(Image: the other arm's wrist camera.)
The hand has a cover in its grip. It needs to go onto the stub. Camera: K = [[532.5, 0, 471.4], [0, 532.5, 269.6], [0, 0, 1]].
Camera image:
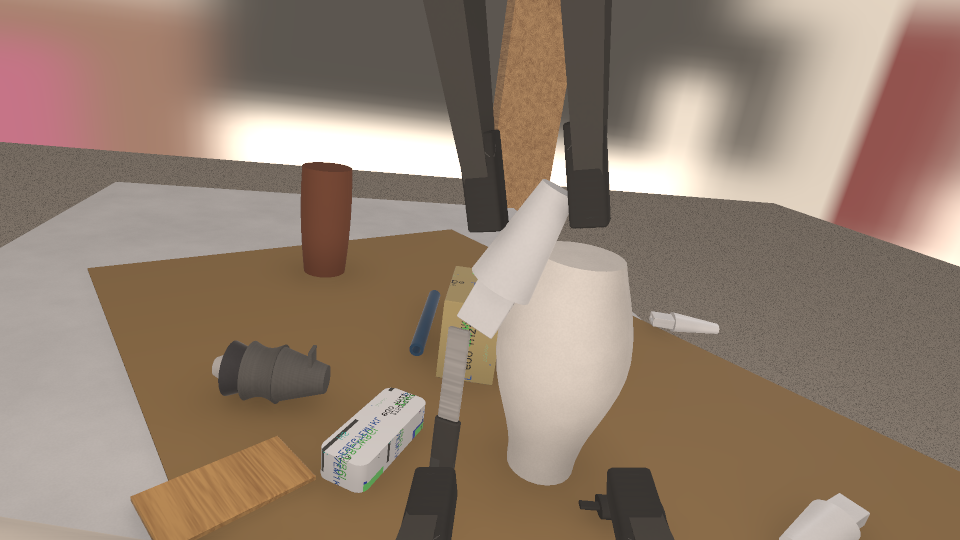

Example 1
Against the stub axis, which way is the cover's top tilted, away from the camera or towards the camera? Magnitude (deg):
towards, 5 deg

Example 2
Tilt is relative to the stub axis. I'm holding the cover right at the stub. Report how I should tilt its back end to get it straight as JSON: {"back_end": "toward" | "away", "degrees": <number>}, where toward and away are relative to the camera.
{"back_end": "away", "degrees": 5}

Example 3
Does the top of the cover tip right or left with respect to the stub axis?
right

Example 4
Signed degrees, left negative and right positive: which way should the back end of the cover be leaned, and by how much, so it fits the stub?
-20°

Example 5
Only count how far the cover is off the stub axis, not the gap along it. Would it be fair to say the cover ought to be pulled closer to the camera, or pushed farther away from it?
pushed

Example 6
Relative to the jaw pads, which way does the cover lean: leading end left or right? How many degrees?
left, 35 deg
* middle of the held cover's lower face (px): (477, 323)
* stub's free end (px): (459, 328)
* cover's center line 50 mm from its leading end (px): (556, 193)
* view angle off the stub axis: 63 deg
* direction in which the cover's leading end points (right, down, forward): [-0.45, 0.79, 0.40]
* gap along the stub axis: 6.5 mm
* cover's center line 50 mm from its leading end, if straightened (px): (498, 171)
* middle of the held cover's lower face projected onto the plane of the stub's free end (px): (474, 341)
